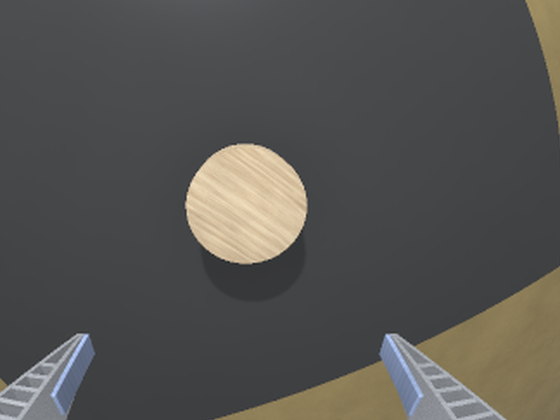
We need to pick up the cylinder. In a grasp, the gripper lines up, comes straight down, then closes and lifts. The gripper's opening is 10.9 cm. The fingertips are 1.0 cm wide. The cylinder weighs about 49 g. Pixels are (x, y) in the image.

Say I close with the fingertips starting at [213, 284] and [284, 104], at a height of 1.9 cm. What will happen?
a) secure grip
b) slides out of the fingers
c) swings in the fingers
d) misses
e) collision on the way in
a
